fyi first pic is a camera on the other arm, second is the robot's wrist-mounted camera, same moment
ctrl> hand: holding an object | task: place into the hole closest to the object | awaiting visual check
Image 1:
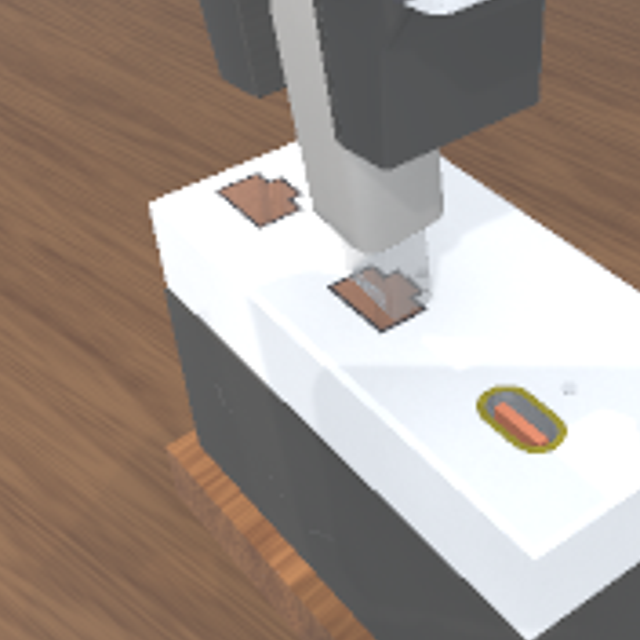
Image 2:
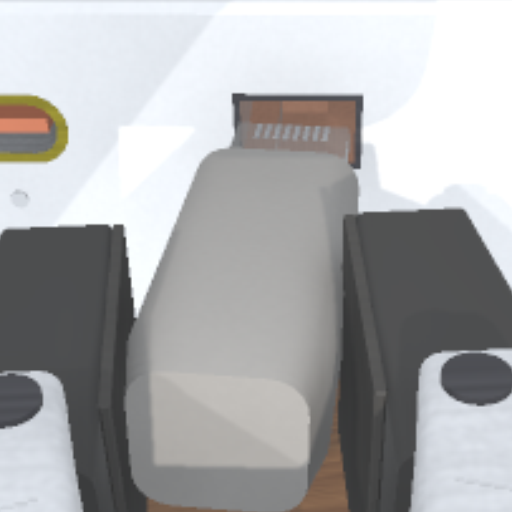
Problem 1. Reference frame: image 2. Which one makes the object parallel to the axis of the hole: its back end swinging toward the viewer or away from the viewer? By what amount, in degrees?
6° away
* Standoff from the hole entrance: 0.8 mm
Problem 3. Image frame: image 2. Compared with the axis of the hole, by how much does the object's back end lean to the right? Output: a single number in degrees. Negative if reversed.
-3
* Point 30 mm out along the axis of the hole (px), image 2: (277, 304)
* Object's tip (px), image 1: (389, 288)
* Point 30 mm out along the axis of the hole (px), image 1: (364, 112)
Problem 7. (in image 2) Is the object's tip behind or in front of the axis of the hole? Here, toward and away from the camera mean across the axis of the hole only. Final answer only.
Behind
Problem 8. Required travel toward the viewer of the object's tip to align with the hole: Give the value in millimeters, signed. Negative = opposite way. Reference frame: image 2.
+2.2
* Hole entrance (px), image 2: (297, 131)
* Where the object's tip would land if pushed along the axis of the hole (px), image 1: (390, 293)
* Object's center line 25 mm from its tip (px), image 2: (264, 268)
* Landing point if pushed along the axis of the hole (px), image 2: (294, 150)
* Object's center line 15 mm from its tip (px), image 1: (377, 209)
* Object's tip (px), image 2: (293, 154)
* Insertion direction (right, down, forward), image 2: [0.08, -0.71, 0.70]
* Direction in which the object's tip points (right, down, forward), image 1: [0.06, 0.63, 0.77]
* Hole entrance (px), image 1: (376, 298)
